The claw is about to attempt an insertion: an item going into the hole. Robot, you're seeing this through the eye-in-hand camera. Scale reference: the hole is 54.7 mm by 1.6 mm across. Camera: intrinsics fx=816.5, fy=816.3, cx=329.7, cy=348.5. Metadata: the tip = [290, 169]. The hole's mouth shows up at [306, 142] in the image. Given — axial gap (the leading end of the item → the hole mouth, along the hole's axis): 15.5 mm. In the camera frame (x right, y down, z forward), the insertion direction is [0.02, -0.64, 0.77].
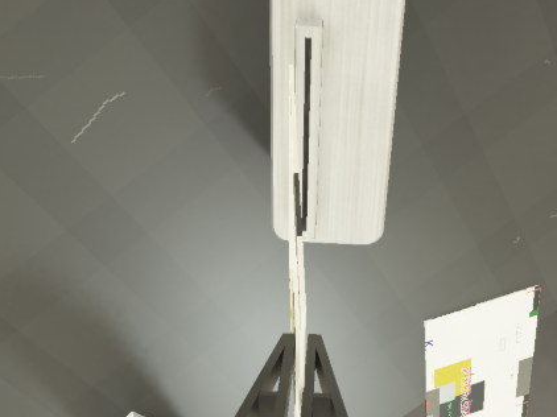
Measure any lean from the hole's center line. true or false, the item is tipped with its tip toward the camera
true
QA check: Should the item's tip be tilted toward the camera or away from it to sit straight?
The tip should be tilted 3° away from the camera.
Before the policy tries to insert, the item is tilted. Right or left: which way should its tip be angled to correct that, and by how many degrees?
Right, 5 degrees
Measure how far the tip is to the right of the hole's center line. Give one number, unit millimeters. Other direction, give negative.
-3
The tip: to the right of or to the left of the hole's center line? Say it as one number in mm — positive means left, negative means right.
3
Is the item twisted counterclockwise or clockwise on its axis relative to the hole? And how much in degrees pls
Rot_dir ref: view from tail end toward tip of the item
0°
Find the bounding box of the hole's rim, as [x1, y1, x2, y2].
[301, 40, 311, 229]
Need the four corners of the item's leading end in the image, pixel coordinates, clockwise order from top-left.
[289, 70], [293, 70], [292, 252], [289, 252]
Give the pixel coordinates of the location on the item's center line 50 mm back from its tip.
[295, 297]
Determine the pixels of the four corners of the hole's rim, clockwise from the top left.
[305, 40], [311, 40], [306, 229], [301, 228]
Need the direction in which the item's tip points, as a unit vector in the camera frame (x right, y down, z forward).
[-0.06, -0.69, 0.73]
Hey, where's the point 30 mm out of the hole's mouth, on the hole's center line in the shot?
[300, 198]
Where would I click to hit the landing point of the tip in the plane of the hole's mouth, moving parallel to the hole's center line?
[294, 141]
